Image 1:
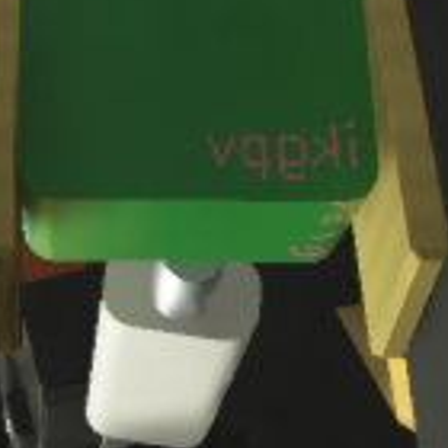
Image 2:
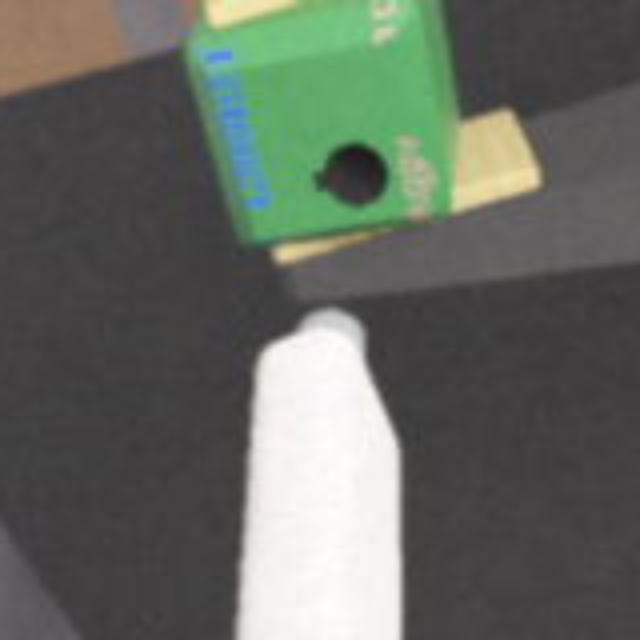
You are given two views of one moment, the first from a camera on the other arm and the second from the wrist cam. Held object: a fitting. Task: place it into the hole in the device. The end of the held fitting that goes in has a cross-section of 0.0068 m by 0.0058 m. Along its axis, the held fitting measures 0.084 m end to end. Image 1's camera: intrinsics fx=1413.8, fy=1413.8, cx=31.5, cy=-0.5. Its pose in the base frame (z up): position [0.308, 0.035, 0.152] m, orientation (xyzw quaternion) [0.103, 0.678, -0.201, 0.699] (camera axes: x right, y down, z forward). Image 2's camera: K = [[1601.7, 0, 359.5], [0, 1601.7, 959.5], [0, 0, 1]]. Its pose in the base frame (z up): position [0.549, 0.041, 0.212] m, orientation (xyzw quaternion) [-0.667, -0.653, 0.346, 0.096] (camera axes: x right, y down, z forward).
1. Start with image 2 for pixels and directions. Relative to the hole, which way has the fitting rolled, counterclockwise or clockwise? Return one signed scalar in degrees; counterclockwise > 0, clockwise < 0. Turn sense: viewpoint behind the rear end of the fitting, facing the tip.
8
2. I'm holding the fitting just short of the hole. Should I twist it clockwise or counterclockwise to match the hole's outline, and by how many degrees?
Clockwise, 8 degrees.
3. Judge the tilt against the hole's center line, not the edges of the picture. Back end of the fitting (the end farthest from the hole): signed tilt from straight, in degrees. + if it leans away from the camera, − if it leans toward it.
-3°
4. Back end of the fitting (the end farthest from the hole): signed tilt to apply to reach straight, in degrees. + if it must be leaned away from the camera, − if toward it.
3°
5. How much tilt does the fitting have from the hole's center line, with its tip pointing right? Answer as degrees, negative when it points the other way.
-4
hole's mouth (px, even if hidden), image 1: (222, 154)
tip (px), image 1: (193, 251)
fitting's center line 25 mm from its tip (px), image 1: (168, 336)
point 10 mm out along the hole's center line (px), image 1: (209, 197)
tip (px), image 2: (330, 340)
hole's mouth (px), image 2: (356, 175)
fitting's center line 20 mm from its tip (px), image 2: (326, 487)
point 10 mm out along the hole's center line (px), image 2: (346, 235)
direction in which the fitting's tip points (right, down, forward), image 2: [0.00, -0.80, 0.60]
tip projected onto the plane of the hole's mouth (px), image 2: (356, 176)
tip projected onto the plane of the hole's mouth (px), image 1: (223, 154)
